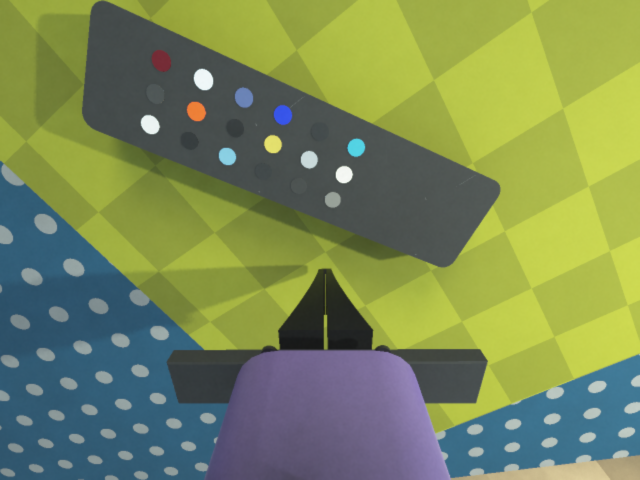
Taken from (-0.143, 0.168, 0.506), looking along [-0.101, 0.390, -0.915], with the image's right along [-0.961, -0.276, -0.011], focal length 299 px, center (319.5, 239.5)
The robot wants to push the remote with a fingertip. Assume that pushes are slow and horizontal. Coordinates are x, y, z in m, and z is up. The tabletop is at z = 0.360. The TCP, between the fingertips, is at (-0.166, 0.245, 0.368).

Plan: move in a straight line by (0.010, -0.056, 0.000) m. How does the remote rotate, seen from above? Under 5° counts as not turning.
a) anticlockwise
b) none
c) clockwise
a

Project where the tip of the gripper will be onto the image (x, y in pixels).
(338, 162)

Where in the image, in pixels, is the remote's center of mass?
(301, 152)
